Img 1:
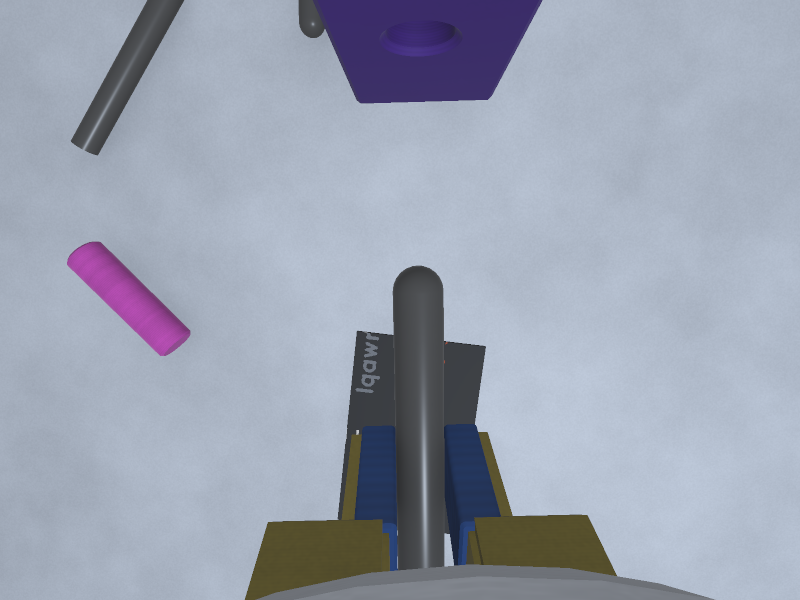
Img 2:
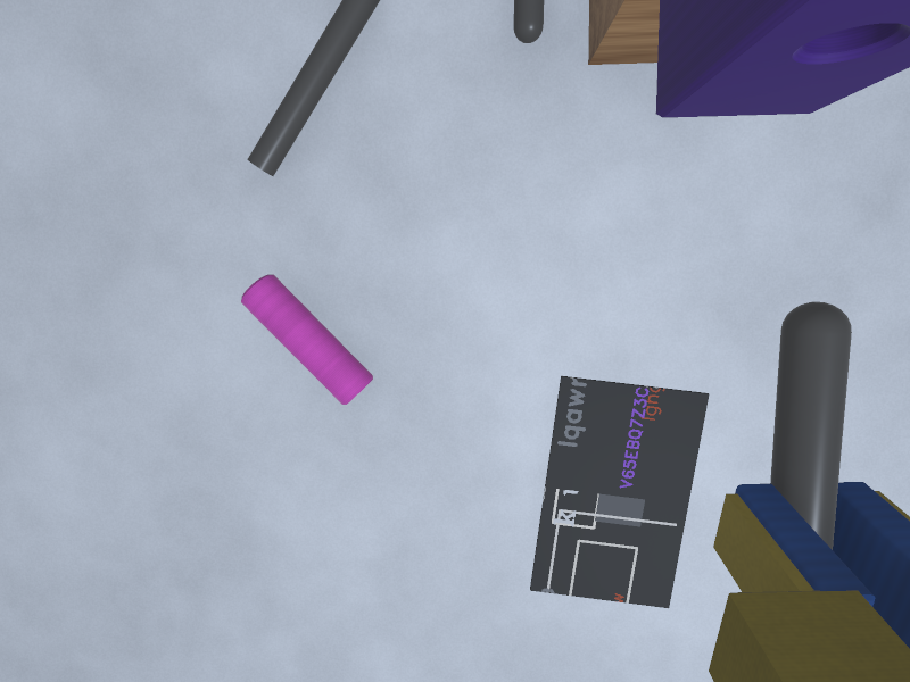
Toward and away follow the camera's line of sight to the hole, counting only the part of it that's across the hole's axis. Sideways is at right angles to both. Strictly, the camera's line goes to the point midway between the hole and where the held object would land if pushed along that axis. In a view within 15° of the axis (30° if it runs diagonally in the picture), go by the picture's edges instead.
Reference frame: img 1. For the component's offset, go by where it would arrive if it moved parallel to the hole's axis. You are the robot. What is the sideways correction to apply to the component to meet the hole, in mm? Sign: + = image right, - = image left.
+1.0 mm

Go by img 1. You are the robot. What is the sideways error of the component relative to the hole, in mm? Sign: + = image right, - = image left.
-1.0 mm

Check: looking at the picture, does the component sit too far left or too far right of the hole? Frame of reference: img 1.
Too far left

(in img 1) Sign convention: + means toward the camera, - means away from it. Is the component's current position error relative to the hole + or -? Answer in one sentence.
The error is -.
